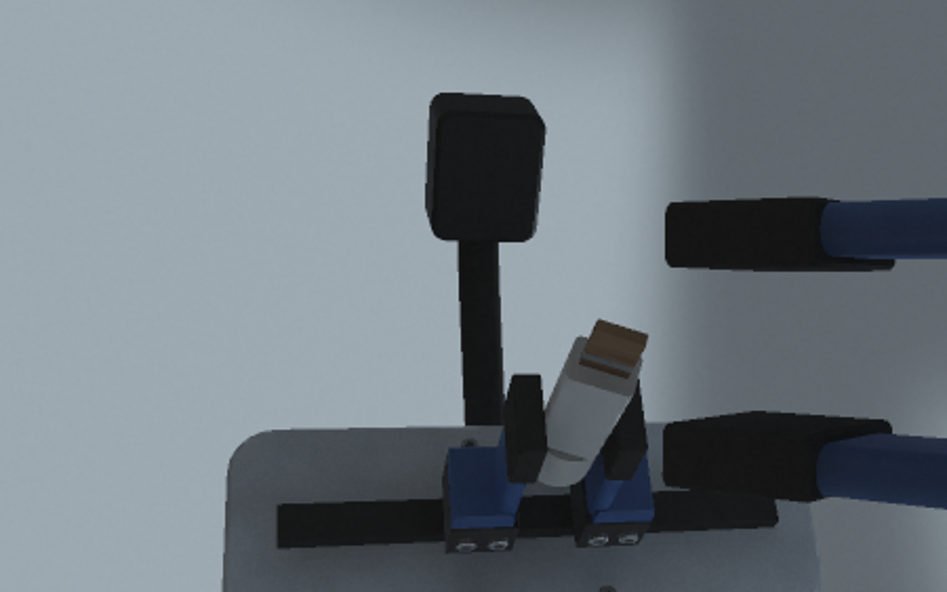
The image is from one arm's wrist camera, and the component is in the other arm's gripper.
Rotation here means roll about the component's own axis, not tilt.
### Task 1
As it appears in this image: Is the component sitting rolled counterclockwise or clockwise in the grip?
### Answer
Clockwise
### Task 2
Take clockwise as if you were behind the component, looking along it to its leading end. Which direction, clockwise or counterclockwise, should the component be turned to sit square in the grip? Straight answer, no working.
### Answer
Clockwise
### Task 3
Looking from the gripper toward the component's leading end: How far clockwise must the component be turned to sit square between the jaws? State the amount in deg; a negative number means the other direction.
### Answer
19
